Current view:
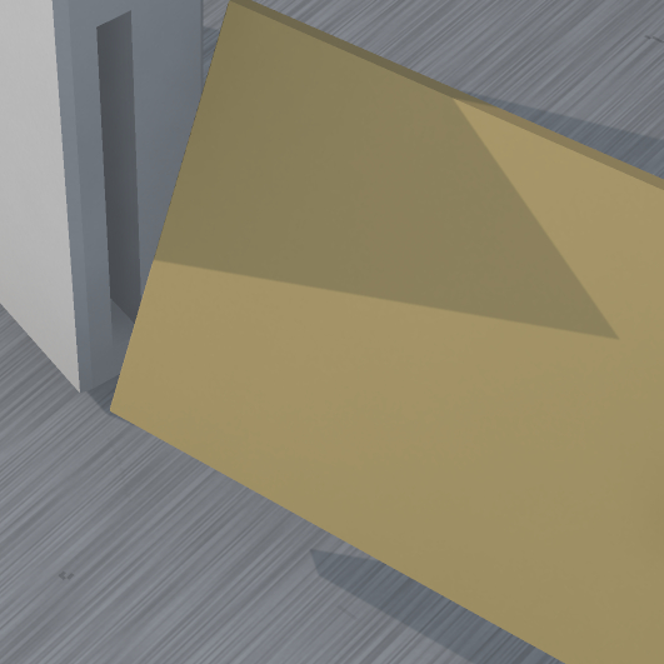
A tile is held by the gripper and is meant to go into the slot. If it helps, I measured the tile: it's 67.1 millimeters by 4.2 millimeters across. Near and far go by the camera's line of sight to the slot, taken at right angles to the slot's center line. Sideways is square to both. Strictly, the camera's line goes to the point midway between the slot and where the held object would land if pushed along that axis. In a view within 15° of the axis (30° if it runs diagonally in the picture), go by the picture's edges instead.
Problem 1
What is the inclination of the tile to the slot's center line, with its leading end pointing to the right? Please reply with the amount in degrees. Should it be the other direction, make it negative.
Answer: -17
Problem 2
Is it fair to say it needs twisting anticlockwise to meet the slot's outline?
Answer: Yes
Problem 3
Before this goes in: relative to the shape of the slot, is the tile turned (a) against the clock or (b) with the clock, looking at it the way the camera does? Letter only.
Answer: b
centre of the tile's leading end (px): (173,212)
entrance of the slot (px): (121,192)
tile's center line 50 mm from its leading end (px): (469,358)
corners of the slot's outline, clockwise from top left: (96,27), (131,10), (142,331), (112,348)
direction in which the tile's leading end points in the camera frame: [-0.79, -0.43, 0.44]
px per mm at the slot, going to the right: 6.7
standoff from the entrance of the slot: 0.9 cm
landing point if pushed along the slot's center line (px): (136,175)
